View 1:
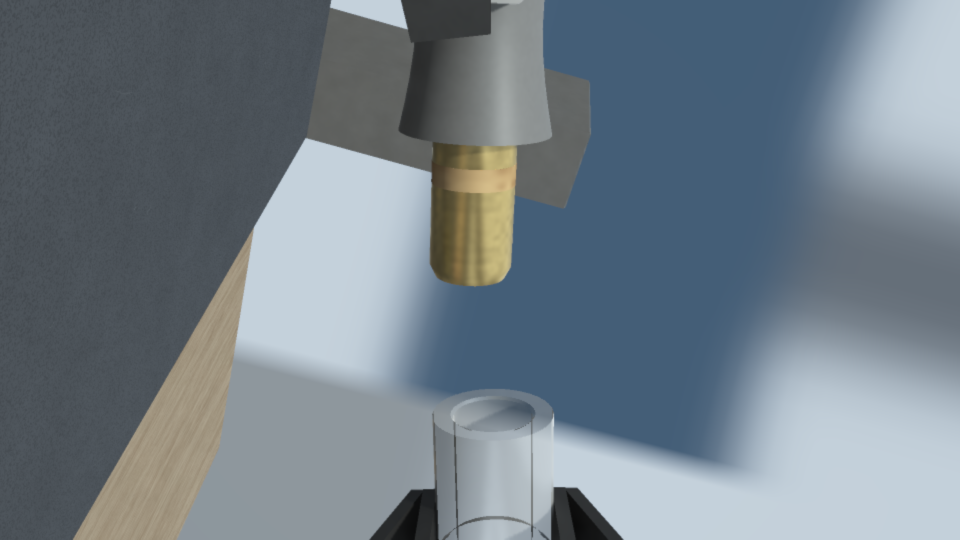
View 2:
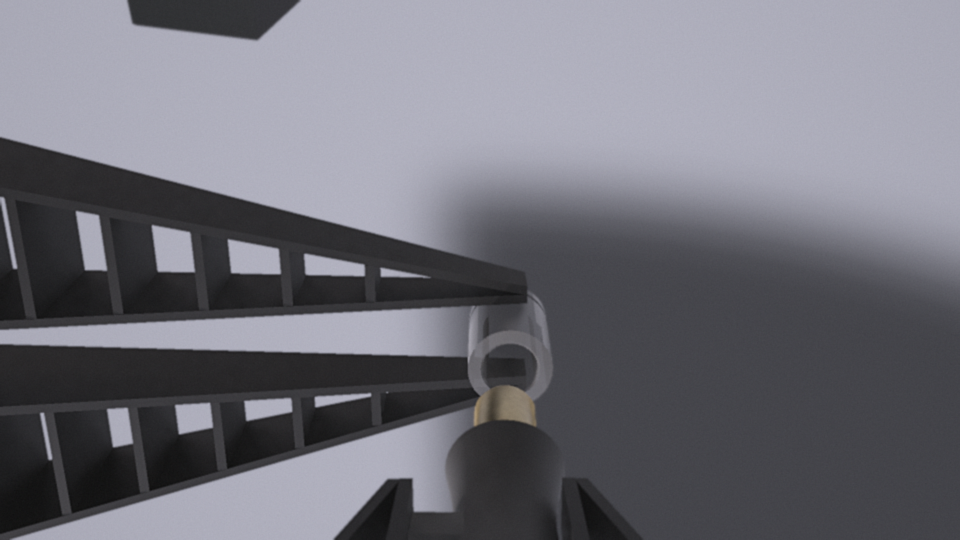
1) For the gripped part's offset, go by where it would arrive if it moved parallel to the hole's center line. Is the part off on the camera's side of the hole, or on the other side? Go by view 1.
the camera's side

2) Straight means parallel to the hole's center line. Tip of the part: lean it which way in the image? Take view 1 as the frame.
Right

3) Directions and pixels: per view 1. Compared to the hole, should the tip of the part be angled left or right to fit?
Right.

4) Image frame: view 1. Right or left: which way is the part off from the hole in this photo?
It's off to the left.
